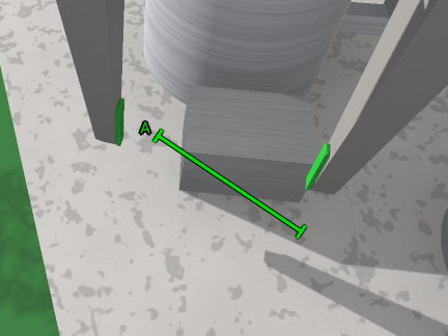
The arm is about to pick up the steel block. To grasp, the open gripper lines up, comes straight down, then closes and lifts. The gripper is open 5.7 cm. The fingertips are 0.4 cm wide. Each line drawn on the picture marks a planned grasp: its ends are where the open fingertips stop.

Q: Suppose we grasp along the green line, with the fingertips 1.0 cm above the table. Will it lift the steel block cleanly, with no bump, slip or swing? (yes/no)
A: no
